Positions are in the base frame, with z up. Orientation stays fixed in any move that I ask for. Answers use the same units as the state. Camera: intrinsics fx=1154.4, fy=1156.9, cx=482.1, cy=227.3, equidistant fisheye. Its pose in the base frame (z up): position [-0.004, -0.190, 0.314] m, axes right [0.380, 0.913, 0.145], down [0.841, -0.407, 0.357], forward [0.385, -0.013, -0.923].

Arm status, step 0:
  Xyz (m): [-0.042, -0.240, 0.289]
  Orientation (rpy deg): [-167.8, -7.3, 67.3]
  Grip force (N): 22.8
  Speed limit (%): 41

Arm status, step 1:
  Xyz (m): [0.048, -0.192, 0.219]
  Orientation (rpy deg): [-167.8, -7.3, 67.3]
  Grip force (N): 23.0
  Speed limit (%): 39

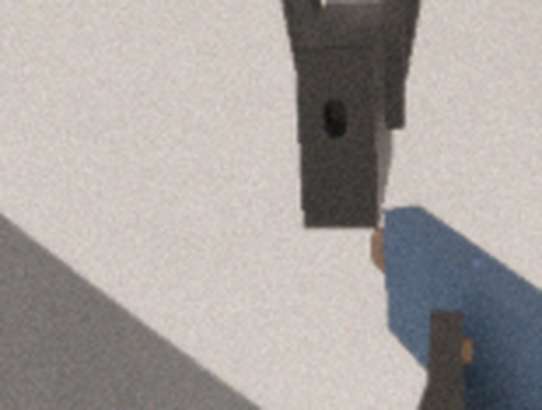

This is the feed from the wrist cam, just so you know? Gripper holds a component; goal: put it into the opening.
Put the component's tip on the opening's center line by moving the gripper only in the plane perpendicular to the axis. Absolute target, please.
[0.037, -0.196, 0.218]
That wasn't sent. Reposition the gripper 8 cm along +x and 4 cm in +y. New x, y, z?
[0.128, -0.152, 0.219]
